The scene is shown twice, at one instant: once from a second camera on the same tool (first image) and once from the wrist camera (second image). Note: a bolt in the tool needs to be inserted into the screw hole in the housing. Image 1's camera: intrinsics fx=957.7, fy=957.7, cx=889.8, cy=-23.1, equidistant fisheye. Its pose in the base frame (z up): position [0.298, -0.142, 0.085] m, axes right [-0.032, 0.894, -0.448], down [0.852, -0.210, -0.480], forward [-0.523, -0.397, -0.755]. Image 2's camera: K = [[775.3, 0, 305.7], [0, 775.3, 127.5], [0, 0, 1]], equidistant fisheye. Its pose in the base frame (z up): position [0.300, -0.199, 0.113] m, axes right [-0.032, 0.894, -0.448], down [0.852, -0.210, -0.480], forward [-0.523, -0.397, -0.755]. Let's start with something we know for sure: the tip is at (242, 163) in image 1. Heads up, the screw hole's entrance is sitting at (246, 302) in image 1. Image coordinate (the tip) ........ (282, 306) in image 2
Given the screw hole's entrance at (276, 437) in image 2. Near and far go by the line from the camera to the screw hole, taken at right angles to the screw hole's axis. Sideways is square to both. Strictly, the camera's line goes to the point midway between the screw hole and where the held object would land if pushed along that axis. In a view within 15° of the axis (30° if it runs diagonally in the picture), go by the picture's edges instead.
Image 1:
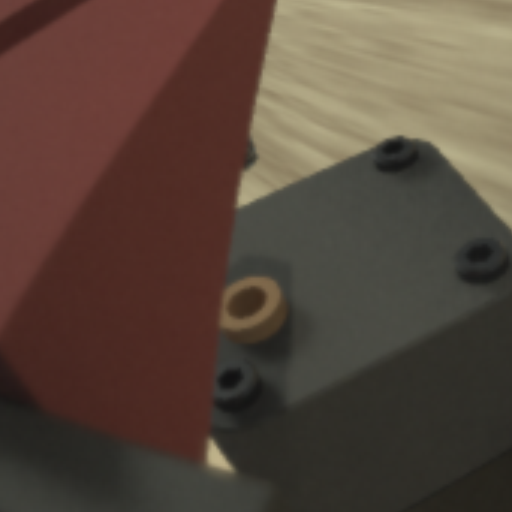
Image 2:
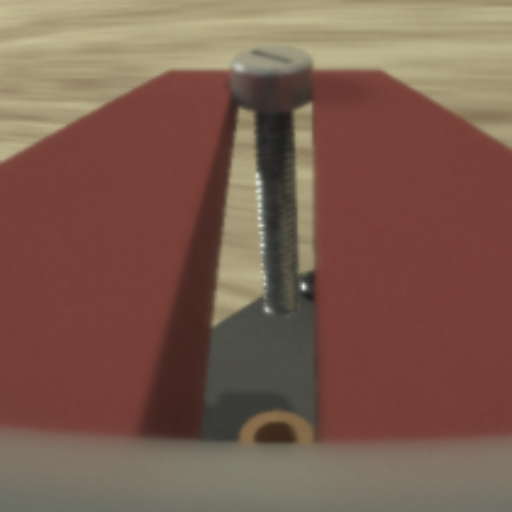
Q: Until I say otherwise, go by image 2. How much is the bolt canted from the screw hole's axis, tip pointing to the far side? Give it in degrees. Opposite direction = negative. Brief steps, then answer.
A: If it were straight, the bolt would be seen about 51° from end-on
It's seen about 53° from end-on
Its tail end leans 53 - 51 = 2° to the far side, so its tip points to the near side
Final answer: -2
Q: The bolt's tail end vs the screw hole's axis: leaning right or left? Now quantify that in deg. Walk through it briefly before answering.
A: Tip at (282, 306)
20 mm back along its center line: (274, 136)
If it were straight, that would be at (276, 140)
The difference has a component of 1.8 px left
At about 10.58 px/mm, that's 1.8 / 10.58 = 0.2 mm
Its tail end leans asin(0.2 / 20) = 1° that way, so its tip points right
Final answer: Left, 1°
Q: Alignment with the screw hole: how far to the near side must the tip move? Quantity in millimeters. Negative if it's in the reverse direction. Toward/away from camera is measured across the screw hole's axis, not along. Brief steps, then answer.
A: Image 2: tip at (282, 306), screw hole at (276, 437)
Image 1: tip at (242, 163), screw hole at (246, 302)
Let g be the gap along the axis, d the offset away from image 2's camera, and s the offset to the right in image 2
s ≈ 1.2 mm
In image 2 it looks 14.1 mm out along the axis: 0.66 g + 0.75 d - 0.01 s = 14.1
In image 1 it looks 6.3 mm across the axis (right is positive): 0.73 d + 0.69 s = 6.3
Solving: g = 12.9 mm, d = 7.5 mm
Final answer: 7.5
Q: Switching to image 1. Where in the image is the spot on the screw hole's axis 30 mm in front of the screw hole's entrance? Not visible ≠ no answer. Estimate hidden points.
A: (137, 55)
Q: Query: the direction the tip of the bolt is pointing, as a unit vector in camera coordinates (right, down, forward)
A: [0.02, 0.92, 0.40]
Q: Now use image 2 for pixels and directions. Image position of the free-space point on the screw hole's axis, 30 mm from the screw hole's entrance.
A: (265, 208)
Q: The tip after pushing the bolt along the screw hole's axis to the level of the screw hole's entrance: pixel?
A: (285, 389)
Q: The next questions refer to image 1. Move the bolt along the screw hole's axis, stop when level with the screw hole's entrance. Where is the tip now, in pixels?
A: (283, 257)
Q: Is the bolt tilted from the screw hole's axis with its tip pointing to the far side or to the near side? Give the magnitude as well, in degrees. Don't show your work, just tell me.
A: Near side, 2°
